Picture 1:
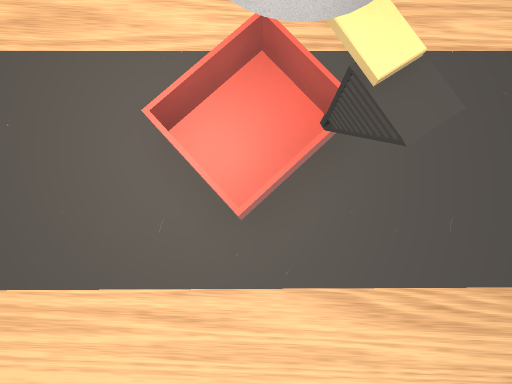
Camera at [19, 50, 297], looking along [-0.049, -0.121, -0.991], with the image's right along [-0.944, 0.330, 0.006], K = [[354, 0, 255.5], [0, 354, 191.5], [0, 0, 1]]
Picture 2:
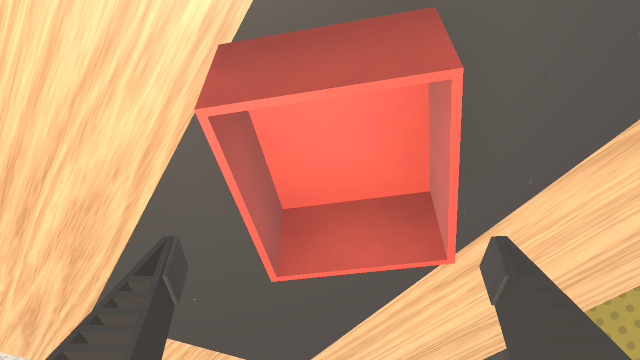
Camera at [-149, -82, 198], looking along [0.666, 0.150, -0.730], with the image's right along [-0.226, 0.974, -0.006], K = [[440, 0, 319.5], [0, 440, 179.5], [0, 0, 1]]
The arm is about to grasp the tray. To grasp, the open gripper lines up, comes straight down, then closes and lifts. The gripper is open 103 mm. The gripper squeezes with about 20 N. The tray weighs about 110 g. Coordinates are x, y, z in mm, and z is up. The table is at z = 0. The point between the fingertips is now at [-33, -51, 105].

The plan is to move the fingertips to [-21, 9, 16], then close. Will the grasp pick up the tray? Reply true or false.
true

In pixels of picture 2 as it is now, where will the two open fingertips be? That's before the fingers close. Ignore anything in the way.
[337, 146] and [532, 146]
